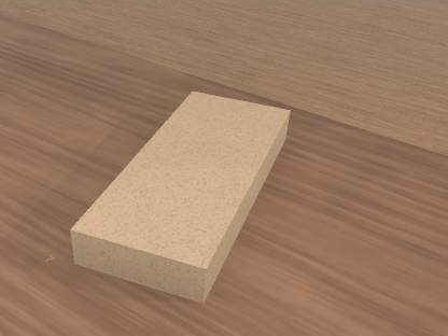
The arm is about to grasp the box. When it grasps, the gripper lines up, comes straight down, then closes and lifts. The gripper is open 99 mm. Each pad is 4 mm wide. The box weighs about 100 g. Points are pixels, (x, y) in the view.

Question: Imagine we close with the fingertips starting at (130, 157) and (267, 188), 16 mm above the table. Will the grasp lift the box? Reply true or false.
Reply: true
